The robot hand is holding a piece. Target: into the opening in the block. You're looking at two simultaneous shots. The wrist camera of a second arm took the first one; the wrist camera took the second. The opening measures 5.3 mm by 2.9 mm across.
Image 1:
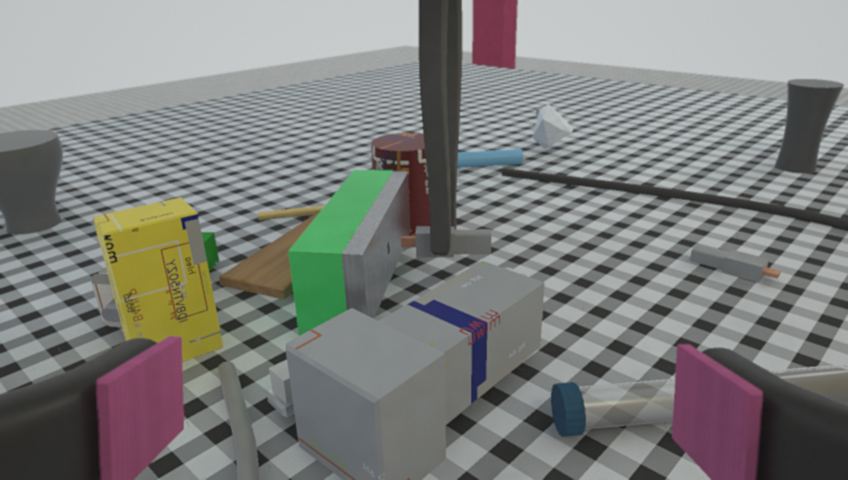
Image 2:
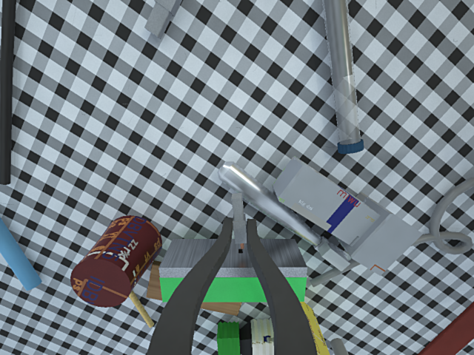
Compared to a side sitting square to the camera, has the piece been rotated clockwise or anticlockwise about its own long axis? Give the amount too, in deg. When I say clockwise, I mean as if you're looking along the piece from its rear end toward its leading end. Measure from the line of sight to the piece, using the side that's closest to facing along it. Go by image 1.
Can't tell exactly from this view: somewhere between 8° clockwise and 34° anticlockwise. I'd look again from closer, or from another side.
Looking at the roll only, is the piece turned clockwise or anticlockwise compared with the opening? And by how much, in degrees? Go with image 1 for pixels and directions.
Unclear from this view: probably between 25° clockwise and 12° anticlockwise. A closer look or another angle would help.
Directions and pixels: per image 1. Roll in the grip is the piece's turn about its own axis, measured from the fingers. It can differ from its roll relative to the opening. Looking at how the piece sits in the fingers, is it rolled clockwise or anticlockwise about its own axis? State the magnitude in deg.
Can't tell exactly from this view: somewhere between 6° clockwise and 31° anticlockwise. A closer look or another angle would help.
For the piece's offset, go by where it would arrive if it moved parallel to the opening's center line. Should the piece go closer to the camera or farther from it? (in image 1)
Farther
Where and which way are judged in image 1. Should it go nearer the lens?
No
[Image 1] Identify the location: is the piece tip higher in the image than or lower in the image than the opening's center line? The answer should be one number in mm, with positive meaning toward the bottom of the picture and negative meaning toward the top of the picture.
-2.9
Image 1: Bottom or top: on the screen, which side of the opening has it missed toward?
top
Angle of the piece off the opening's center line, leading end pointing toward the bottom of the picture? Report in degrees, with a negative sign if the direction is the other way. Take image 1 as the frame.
2
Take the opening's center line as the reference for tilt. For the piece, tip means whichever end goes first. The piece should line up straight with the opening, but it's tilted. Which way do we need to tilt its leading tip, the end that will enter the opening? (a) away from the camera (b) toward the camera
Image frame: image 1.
a
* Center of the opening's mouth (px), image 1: [388, 248]
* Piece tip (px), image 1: [401, 241]
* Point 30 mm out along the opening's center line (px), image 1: [460, 251]
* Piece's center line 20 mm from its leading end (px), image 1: [449, 241]
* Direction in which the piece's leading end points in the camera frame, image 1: [-1.00, -0.01, 0.05]
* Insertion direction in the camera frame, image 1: [-0.99, -0.04, 0.14]
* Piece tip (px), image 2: [242, 247]
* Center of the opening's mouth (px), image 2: [240, 251]
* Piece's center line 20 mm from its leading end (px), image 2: [239, 220]
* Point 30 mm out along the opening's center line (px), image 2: [240, 211]
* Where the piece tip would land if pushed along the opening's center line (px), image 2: [242, 254]
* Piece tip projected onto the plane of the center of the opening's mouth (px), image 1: [387, 241]
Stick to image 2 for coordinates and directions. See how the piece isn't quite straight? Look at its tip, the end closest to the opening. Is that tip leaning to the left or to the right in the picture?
Right
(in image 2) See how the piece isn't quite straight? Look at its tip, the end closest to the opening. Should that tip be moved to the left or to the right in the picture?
Left
